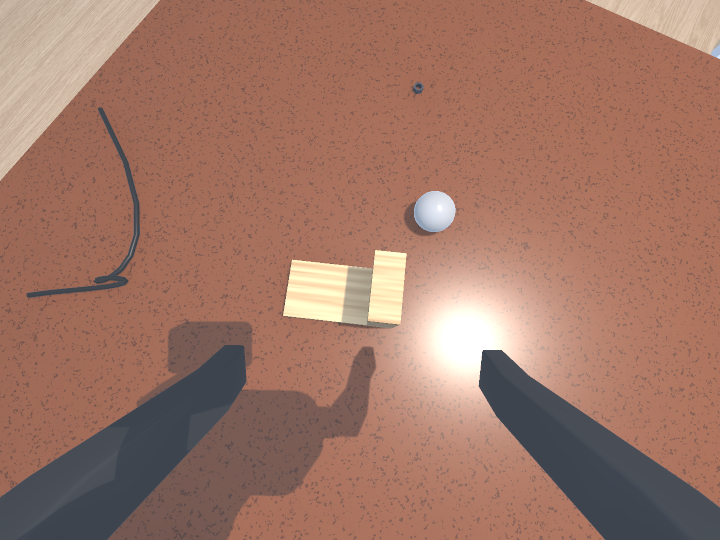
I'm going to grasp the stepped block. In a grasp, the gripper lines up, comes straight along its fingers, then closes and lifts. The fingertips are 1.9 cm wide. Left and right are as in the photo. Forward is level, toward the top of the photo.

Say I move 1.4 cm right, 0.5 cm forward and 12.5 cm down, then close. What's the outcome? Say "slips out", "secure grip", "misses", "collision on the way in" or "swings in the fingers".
misses
